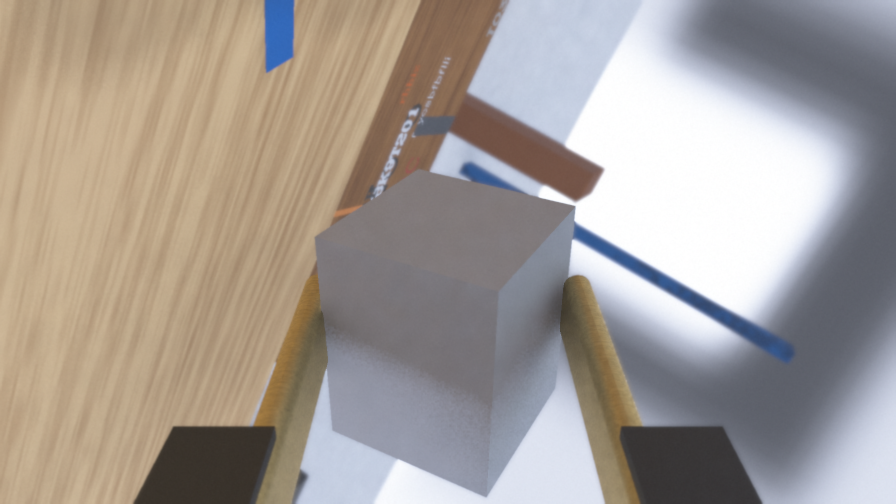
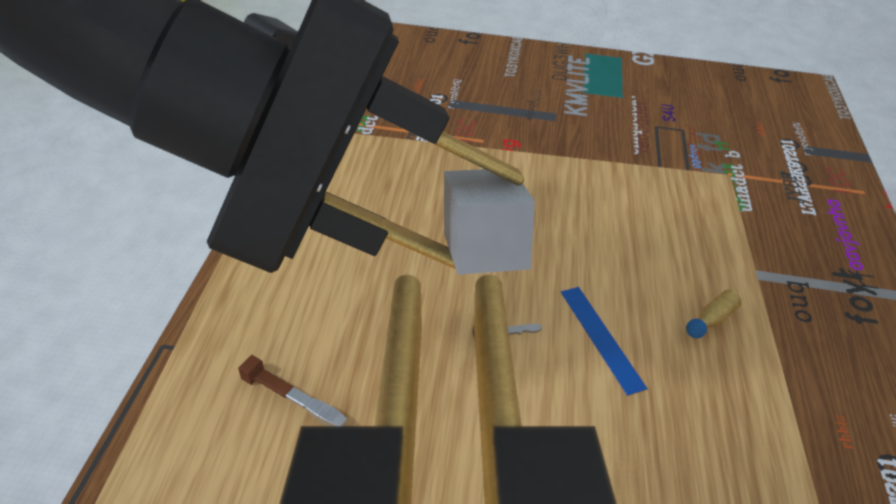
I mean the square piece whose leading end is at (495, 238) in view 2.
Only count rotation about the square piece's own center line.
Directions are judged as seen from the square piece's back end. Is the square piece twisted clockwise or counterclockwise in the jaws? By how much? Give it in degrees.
clockwise, 29°

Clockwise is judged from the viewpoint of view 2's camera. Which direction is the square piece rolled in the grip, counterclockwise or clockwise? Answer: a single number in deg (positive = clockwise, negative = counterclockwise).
-29

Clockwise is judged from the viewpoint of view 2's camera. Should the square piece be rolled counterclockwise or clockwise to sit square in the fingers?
clockwise

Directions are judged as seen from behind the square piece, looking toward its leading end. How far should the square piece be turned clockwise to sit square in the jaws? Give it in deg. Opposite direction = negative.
-29
